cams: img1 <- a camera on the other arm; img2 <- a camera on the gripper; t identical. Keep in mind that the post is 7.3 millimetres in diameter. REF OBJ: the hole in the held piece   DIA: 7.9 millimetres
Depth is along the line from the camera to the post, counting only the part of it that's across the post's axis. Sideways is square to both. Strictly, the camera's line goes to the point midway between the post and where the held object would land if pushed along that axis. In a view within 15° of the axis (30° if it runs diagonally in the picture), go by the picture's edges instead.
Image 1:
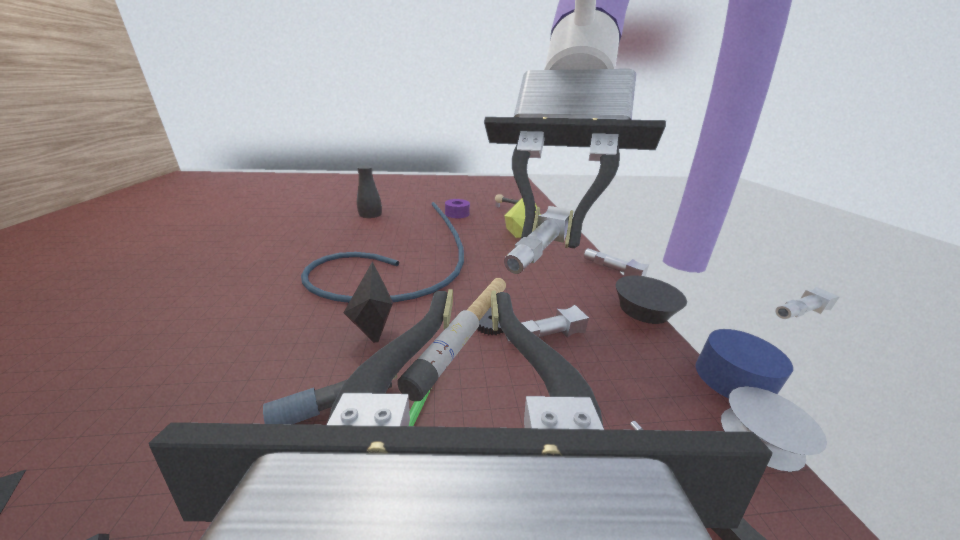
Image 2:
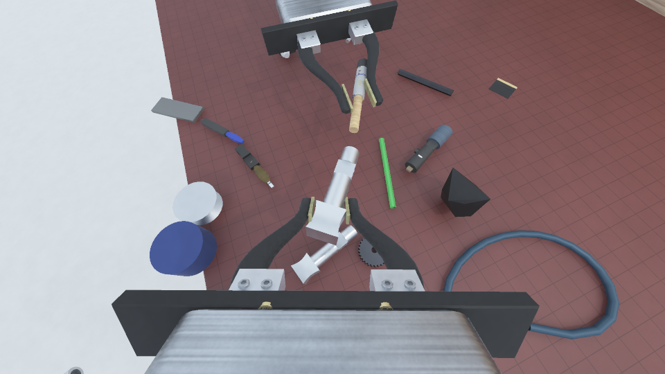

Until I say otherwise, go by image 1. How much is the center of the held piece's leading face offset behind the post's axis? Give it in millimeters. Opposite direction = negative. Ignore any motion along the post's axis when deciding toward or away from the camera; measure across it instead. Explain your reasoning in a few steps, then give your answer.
Image 1: leading end at [513, 264], post at [499, 284]
Image 2: leading end at [351, 151], post at [353, 130]
Let g be the gap along the axis, d the offset away from image 1's camera, and s the offset to the right in image 1
s ≈ -1.3 mm
In image 1 it looks 13.3 mm out along the axis: 0.6 g - 0.8 d - 0.01 s = 13.3
In image 2 it looks 15.5 mm out along the axis: 0.78 g + 0.52 d + 0.34 s = 15.5
Solving: g = 21.0 mm, d = -0.9 mm
Answer: -0.9

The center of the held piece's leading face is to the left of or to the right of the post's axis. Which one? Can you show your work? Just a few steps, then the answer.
Leading end at [513, 264], post at [499, 284]
Gap along the axis ≈ 21.0 mm
Pushed straight on, it lands at [498, 281]
Its miss has a component of 2.5 px to the left
Scale that way ≈ 1.97 px/mm
Offset = 2.5 / 1.97 = 1.3 mm
Answer: Left

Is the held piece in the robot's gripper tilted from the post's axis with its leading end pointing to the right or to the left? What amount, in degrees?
Left, 4 degrees

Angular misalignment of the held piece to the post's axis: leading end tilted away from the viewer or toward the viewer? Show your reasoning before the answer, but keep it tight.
Leading end at [513, 264]
50 mm back along its center line: [550, 228]
If it were straight, that would be at [539, 234]
The difference has a component of 12.3 px toward the viewer
At about 1.39 px/mm, that's 12.3 / 1.39 = 8.8 mm
Its back end leans asin(8.8 / 50) = 10° that way, so its leading end points away from the viewer
Answer: Away
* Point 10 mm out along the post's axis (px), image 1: [506, 275]
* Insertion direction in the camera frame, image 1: [-0.44, 0.42, -0.80]
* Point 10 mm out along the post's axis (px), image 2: [352, 140]
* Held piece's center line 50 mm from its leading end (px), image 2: [330, 211]
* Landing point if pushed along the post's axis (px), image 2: [354, 129]

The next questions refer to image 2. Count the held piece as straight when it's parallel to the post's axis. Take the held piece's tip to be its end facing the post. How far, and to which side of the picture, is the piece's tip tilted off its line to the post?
9° to the right

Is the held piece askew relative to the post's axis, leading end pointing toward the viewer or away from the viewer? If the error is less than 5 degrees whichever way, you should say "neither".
Away

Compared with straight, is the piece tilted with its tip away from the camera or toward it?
It's tilted with its tip away from the camera.
